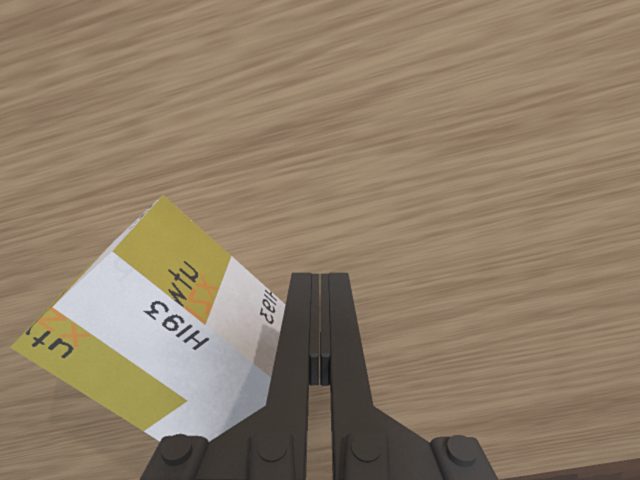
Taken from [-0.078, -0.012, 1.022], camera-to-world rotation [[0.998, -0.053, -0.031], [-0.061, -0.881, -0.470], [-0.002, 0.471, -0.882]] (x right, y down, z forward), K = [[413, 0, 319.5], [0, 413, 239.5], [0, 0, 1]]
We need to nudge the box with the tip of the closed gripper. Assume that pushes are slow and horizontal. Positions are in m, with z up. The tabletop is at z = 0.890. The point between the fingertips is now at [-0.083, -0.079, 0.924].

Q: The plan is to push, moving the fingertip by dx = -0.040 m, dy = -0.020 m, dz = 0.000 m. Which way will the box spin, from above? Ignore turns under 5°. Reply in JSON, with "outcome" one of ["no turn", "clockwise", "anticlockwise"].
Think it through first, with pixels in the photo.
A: The push goes from [320, 286] to [194, 346].
In the photo, it goes mostly left.
The center of mass is at [176, 329]. Projected to the push's height, it's at [161, 360].
The push's line passes through the center of mass.
Pushing left, through the center of mass, slides it with almost no turn.
Answer: {"outcome": "no turn"}

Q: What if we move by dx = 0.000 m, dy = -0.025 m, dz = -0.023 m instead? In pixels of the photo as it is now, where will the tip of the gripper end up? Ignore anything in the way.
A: [324, 307]

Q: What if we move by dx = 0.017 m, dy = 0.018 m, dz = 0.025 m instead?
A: [394, 280]

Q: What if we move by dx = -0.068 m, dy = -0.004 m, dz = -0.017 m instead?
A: [116, 276]
